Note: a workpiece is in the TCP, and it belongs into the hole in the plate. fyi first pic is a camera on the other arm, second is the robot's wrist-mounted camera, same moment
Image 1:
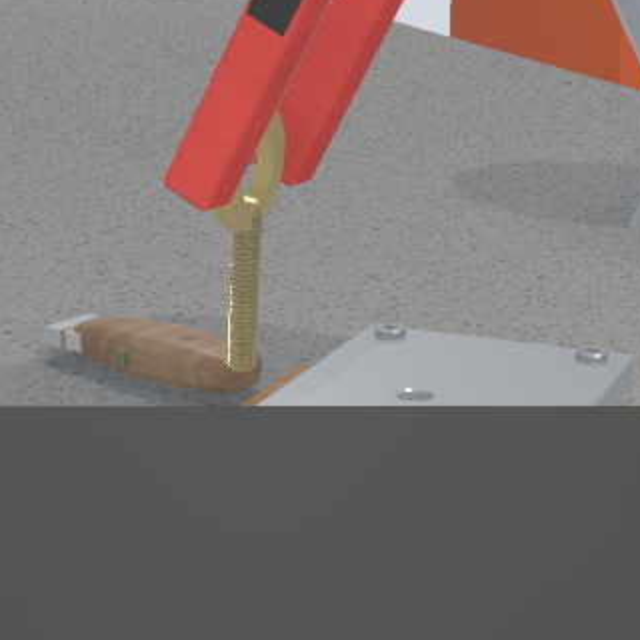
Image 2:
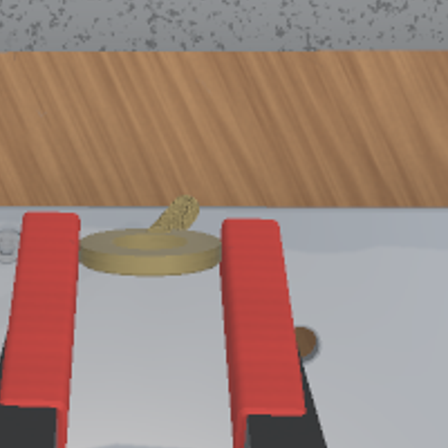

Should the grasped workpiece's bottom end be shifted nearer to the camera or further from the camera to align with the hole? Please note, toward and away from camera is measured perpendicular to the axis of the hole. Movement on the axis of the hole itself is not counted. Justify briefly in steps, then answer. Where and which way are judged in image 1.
Tip at [241, 365], hole at [414, 394]
Gap along the axis ≈ 6.7 mm
Pushed straight in, it lands at [242, 411]
Its miss has a component of 16.8 px nearer to the camera
Scale that way ≈ 2.29 px/mm
Offset = 16.8 / 2.29 = 7.3 mm
Answer: further

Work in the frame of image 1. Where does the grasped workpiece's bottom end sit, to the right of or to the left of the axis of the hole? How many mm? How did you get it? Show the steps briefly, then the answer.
Tip at [241, 365], hole at [414, 394]
Gap along the axis ≈ 6.7 mm
Pushed straight in, it lands at [242, 411]
Its miss has a component of 171.9 px to the left
Scale that way ≈ 7.07 px/mm
Offset = 171.9 / 7.07 = 24.3 mm
Answer: 24.3 mm left

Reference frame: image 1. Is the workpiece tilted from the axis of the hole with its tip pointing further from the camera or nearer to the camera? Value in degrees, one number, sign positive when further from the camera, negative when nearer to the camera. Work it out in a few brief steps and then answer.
If it were straight, the workpiece would be seen about 73° from end-on
It's seen about 62° from end-on
Its rear end leans 73 - 62 = 11° nearer to the camera, so its tip points further from the camera
Answer: 11
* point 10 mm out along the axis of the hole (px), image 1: [415, 327]
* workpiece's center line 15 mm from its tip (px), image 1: [245, 266]
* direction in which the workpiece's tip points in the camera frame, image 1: [-0.07, 0.89, 0.45]
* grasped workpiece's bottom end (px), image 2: [185, 208]
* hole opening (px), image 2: [300, 345]
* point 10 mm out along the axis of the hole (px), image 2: [306, 355]
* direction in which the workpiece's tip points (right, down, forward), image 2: [0.21, -0.17, 0.96]
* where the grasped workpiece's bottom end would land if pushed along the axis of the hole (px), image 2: [186, 206]

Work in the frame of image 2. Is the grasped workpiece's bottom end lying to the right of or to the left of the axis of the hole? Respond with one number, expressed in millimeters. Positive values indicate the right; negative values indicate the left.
-16.2

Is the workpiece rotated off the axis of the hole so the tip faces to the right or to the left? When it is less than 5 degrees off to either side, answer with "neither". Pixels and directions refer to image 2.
right

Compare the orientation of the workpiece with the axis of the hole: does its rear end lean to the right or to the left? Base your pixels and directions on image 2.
left

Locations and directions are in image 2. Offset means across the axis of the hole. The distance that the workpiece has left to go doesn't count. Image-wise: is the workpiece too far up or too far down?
Too far up

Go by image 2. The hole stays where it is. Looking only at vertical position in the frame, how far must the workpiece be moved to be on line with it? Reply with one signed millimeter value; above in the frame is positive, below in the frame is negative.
-19.6 mm
